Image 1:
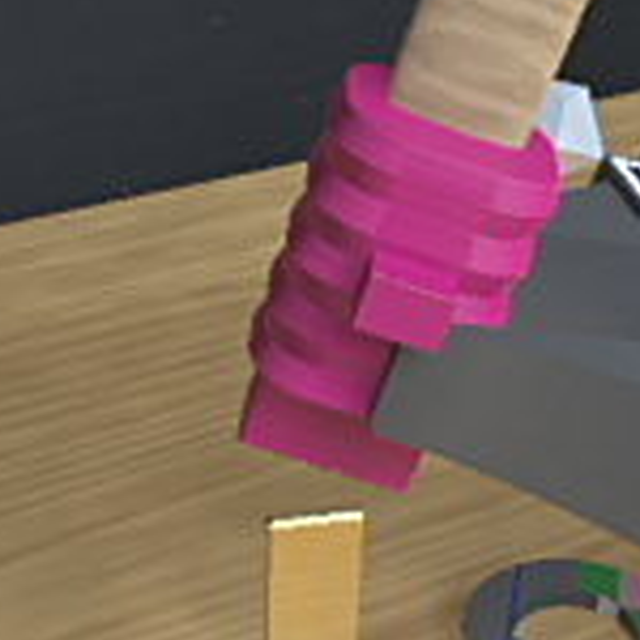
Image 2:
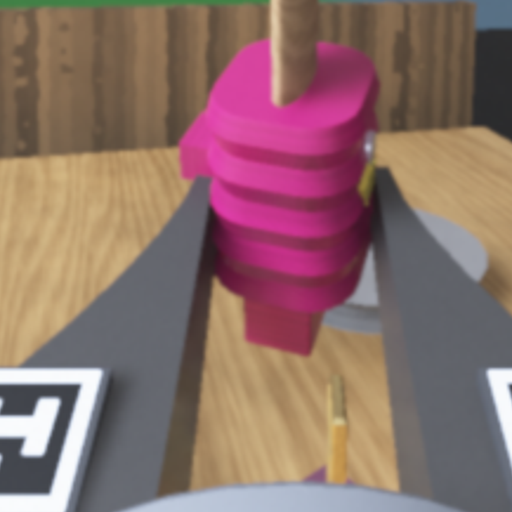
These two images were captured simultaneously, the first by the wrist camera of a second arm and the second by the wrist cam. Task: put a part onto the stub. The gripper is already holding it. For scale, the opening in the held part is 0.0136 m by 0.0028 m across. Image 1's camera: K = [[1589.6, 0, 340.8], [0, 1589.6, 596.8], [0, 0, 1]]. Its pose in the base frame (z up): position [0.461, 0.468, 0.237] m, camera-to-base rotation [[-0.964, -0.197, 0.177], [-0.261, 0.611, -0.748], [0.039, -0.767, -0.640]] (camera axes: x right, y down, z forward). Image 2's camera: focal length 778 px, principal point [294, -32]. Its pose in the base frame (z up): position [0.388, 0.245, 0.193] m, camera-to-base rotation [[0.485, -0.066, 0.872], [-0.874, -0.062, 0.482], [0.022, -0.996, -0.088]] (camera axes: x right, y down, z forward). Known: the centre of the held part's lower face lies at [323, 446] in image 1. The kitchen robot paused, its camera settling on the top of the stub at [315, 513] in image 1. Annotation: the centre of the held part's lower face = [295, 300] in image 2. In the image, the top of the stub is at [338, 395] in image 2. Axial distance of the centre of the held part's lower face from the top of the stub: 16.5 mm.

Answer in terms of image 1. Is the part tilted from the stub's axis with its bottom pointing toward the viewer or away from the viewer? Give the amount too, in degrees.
Toward, 3°

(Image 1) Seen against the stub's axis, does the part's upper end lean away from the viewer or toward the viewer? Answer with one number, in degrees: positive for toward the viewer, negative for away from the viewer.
-3

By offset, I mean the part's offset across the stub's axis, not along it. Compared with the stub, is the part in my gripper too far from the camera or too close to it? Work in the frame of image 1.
It's too close to the camera.

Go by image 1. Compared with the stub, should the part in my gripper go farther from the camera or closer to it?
It should go farther from the camera.

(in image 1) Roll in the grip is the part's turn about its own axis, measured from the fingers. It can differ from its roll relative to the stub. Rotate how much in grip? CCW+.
+17°

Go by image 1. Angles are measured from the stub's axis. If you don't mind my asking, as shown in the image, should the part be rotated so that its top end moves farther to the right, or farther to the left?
Its top end should move 17° farther to the left.

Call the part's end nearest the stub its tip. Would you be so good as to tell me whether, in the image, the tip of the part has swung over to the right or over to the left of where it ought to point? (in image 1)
It has swung 17° over to the left.

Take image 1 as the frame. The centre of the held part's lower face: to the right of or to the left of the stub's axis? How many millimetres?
Right, 1 mm

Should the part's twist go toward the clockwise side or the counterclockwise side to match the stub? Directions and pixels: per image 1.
counterclockwise

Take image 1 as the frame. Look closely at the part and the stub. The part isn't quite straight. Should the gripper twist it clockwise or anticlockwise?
anticlockwise
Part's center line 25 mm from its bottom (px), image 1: [392, 273]
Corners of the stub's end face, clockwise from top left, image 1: [268, 515], [357, 504], [361, 512], [271, 523]
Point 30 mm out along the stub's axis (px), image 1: [321, 320]
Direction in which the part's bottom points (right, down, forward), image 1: [-0.33, 0.76, 0.56]
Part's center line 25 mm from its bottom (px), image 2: [295, 182]
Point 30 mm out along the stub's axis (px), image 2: [342, 229]
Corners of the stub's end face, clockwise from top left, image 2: [331, 373], [341, 374], [345, 419], [335, 419]
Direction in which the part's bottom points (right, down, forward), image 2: [0.00, 0.92, 0.38]
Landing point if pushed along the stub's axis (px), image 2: [293, 390]
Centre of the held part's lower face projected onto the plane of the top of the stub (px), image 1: [319, 549]

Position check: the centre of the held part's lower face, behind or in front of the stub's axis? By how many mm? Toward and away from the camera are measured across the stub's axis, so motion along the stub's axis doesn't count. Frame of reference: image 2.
Behind, 1 mm

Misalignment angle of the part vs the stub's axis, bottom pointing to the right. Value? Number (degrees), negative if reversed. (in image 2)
0

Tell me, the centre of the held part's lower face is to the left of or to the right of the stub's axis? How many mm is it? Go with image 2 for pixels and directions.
Left, 8 mm

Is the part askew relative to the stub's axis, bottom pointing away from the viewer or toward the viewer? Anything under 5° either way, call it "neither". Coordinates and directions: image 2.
Away

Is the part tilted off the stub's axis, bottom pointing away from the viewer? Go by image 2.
Yes
